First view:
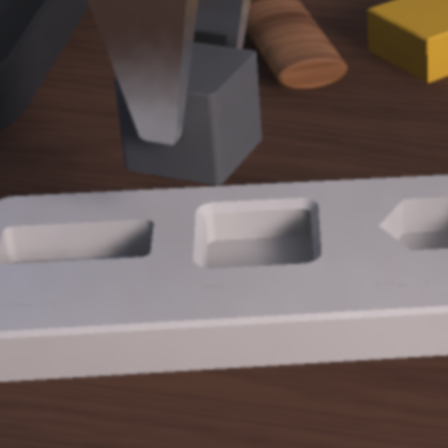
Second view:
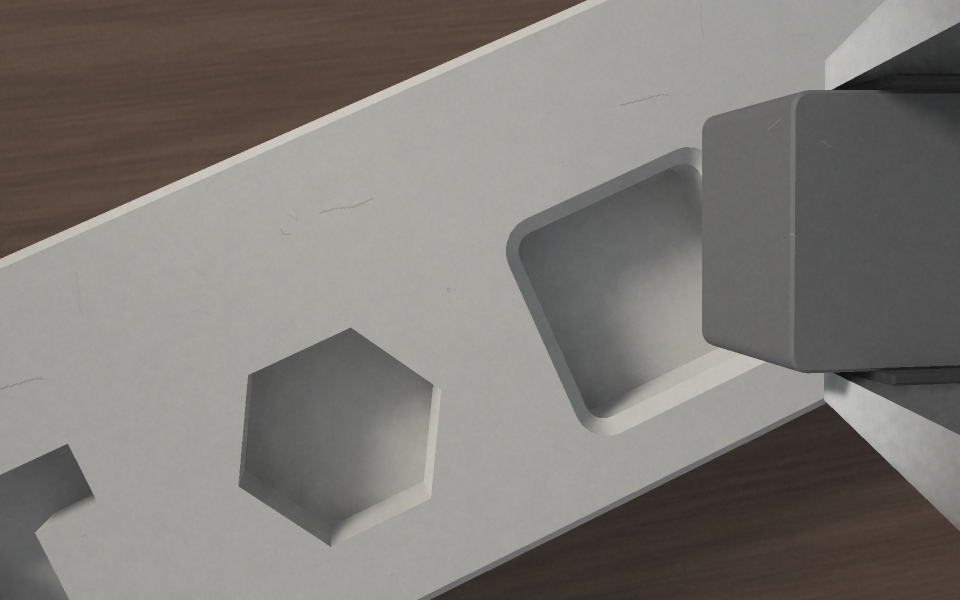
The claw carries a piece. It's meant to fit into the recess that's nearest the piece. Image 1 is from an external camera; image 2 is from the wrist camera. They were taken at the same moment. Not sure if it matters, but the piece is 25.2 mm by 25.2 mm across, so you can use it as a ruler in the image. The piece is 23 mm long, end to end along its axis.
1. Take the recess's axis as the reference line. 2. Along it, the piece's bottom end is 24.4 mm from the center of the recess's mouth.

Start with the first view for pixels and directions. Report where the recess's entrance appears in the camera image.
(257, 232)
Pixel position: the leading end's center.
(194, 154)
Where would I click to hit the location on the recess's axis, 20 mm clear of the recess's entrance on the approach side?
(252, 161)
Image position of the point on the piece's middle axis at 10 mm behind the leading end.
(191, 116)
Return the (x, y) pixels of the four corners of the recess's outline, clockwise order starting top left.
(204, 206), (310, 201), (313, 258), (201, 264)
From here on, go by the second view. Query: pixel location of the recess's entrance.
(648, 291)
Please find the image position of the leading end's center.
(809, 229)
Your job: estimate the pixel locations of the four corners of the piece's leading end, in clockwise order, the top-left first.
(701, 115), (917, 115), (913, 339), (700, 346)
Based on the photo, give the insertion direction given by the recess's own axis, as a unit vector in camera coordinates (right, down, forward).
[-0.14, -0.05, 0.99]
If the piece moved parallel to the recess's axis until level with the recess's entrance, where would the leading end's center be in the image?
(729, 231)
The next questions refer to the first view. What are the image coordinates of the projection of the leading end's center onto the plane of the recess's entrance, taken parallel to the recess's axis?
(202, 240)
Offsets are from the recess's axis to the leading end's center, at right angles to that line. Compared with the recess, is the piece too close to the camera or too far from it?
Too close
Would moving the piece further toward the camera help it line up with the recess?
No
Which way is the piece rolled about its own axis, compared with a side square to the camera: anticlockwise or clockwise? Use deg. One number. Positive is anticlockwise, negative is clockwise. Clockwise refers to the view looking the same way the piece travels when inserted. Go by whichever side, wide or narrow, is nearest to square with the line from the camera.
-28
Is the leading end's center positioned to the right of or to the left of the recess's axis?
Left
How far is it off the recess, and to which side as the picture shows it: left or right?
14 mm to the left
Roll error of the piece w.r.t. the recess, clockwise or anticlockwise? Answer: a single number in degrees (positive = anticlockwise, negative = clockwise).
-24
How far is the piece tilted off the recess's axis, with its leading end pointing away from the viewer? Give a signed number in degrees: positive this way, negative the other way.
-1
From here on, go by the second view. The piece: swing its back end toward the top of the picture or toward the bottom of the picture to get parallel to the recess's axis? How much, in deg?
1° up
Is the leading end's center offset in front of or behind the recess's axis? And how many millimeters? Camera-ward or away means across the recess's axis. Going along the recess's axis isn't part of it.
11 mm behind
